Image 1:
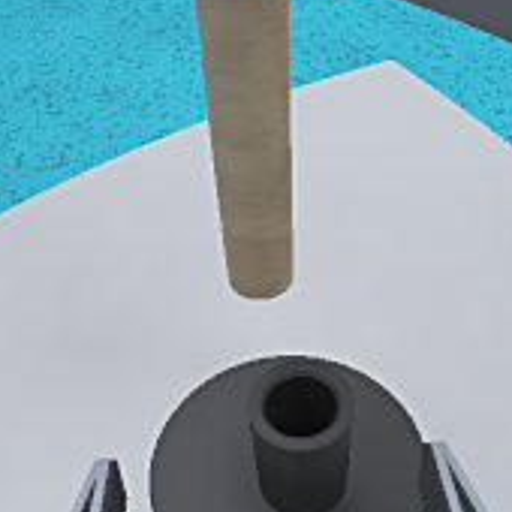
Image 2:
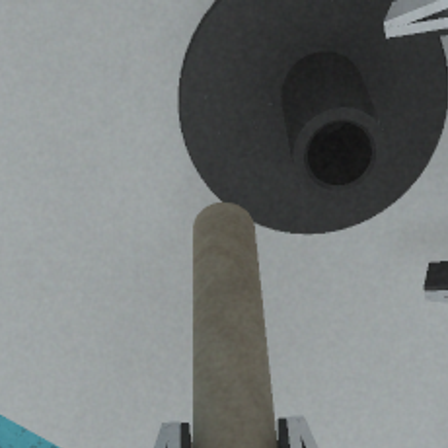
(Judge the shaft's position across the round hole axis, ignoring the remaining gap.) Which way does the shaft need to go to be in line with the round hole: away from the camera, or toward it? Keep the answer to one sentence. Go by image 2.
It needs to go toward the camera.

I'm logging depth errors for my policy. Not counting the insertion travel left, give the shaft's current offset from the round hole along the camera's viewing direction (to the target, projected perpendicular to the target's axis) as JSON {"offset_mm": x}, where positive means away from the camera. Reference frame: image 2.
{"offset_mm": 12}

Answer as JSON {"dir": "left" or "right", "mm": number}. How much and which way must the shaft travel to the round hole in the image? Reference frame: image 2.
{"dir": "right", "mm": 35}

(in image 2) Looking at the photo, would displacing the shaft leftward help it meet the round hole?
No

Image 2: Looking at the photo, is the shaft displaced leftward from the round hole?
Yes
